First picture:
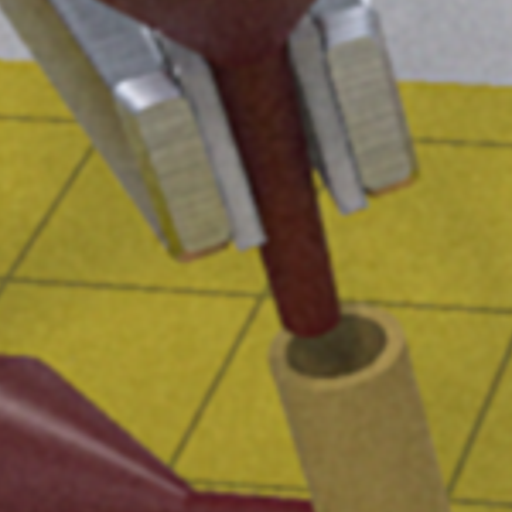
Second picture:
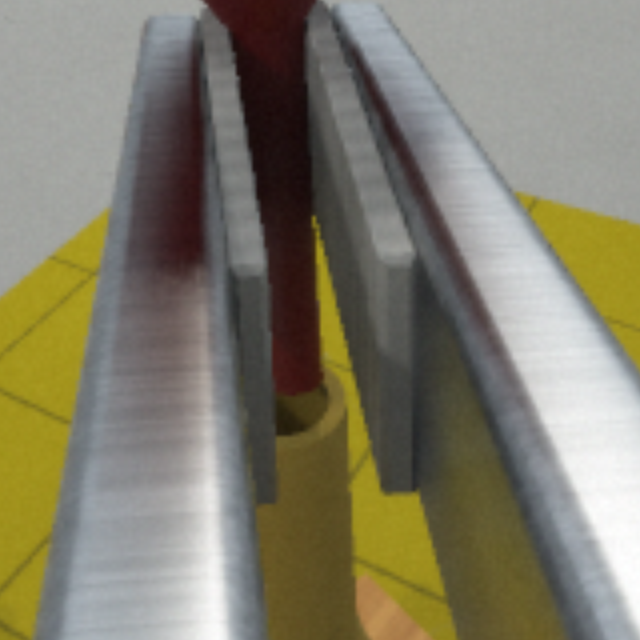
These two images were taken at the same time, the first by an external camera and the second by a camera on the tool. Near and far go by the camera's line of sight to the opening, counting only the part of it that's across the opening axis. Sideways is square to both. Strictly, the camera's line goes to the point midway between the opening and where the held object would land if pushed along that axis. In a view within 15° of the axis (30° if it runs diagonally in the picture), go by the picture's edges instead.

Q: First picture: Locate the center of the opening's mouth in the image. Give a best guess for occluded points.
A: (336, 346)

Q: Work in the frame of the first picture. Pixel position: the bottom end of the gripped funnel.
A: (310, 315)

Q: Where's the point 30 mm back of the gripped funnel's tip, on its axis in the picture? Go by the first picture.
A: (245, 55)

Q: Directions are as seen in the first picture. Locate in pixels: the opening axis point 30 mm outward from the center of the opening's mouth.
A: (251, 55)

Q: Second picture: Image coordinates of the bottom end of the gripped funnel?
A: (292, 377)

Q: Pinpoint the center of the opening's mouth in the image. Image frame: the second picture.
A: (279, 398)

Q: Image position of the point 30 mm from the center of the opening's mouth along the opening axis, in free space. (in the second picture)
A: (259, 96)

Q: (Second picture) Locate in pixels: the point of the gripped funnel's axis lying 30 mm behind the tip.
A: (265, 44)

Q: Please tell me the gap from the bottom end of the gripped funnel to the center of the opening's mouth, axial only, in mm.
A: 3 mm

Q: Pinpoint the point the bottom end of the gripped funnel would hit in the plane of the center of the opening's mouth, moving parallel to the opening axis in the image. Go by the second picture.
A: (294, 407)

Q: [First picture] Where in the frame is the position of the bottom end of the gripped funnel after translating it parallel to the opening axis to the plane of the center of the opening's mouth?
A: (318, 342)

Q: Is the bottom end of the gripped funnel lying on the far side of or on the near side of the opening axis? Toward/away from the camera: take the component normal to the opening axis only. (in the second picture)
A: near side

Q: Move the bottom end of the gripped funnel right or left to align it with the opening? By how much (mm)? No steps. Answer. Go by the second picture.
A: left, 1 mm

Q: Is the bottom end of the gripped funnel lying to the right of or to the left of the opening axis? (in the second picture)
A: right

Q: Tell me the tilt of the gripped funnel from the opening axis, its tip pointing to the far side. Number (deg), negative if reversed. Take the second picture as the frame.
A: -10

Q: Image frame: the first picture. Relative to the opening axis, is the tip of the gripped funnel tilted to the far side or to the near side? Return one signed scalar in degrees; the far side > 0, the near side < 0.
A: 10

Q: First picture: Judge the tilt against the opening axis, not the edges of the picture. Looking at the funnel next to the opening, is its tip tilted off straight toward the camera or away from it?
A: Its tip is tilted off away from the camera.
